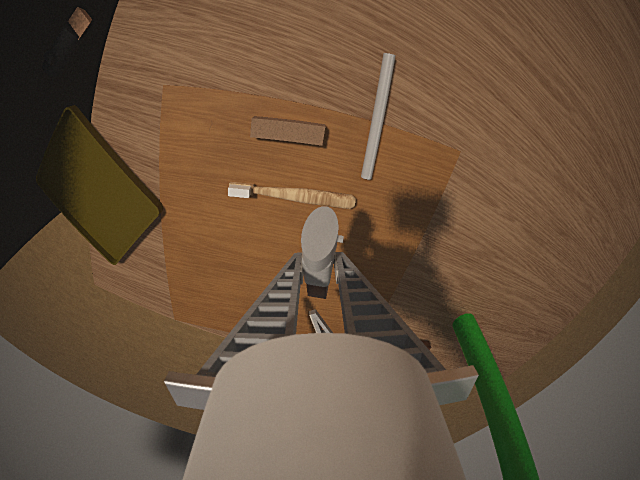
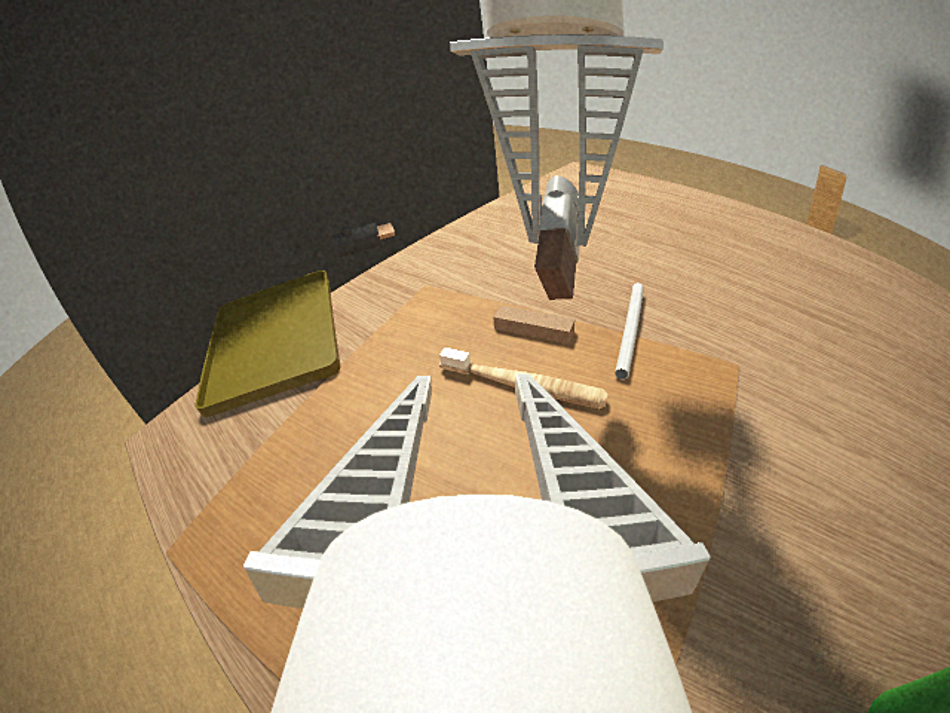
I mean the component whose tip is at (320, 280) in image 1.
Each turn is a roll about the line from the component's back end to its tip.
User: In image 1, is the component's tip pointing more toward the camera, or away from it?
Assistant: away
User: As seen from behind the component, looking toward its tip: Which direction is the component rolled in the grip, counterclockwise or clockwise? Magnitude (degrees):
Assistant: clockwise, 11°
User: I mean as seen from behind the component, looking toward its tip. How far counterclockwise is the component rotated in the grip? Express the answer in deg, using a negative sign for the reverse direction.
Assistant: -11
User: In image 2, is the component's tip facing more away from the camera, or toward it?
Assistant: toward
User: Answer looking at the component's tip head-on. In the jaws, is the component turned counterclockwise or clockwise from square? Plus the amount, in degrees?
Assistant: counterclockwise, 11°
